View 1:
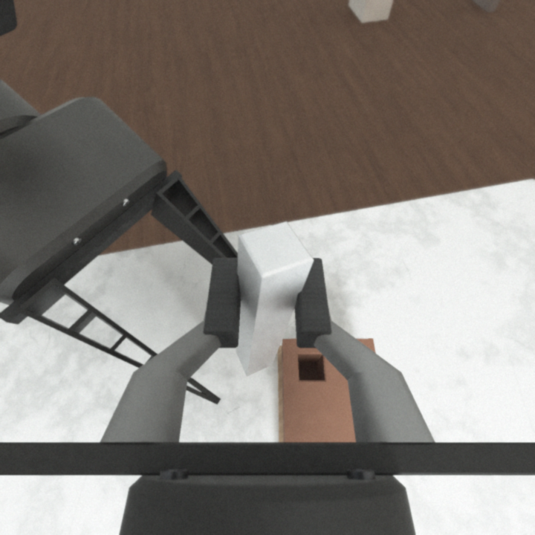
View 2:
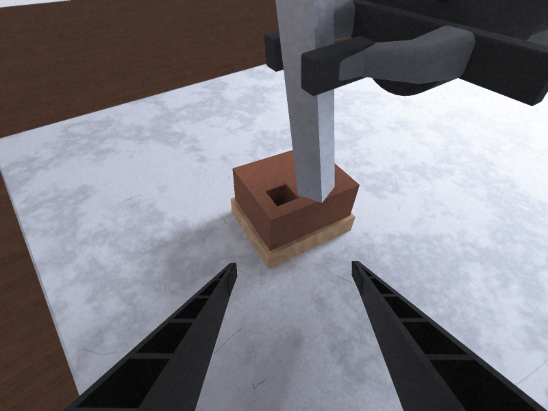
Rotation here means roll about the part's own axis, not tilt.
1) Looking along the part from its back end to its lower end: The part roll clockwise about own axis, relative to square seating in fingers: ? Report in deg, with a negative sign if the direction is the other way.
-26
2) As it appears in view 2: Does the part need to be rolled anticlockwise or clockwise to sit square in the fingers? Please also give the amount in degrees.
26 deg clockwise
